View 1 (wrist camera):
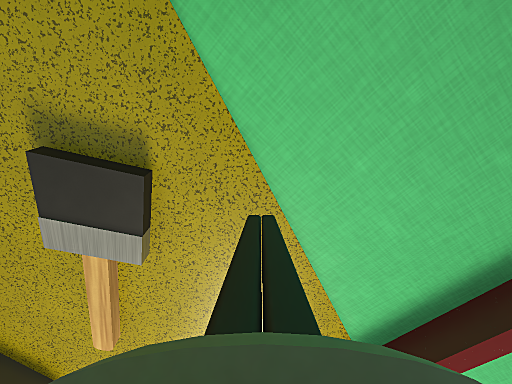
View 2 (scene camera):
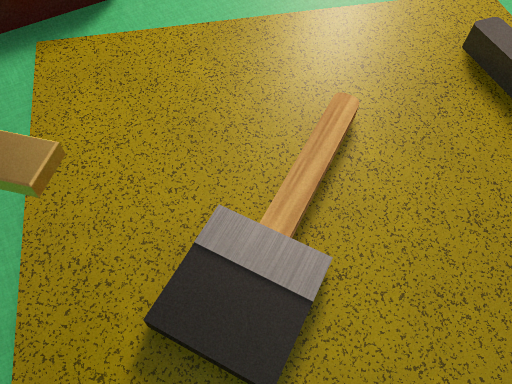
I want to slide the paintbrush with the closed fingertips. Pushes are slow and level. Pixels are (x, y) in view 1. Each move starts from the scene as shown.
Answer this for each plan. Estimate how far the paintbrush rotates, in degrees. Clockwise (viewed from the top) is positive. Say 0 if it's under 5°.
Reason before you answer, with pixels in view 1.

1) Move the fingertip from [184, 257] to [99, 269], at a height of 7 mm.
Center of mass: [99, 247]
Looking along the push, its line passes 20 mm left of the center of mass.
Pushing on the left turns it clockwise.
Answer: 28

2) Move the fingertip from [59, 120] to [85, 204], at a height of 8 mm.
Center of mass: [99, 247]
The line of the push goes through the center of mass.
That leaves almost no lever to turn it.
Answer: 0

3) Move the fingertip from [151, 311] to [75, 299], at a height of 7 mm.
Center of mass: [99, 247]
Looking along the push, its line passes 62 mm left of the center of mass.
Pushing on the left turns it clockwise.
Answer: 22
